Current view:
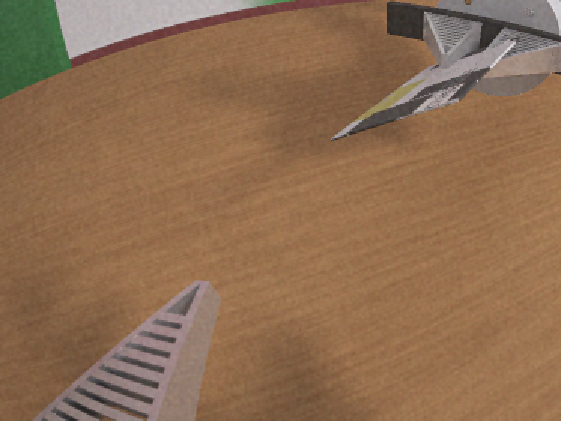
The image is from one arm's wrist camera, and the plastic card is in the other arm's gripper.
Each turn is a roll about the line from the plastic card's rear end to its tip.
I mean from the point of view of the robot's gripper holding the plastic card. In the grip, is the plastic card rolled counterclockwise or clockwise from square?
Clockwise
